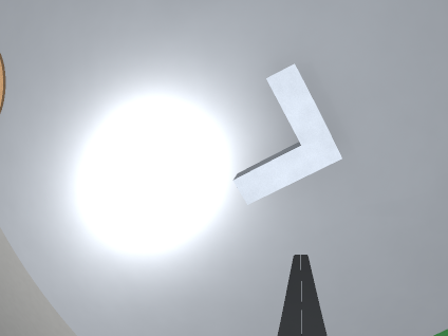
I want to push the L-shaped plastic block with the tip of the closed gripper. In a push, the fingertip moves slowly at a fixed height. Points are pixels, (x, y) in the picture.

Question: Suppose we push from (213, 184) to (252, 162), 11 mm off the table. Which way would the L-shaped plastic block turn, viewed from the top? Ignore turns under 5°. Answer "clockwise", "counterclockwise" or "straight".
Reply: straight
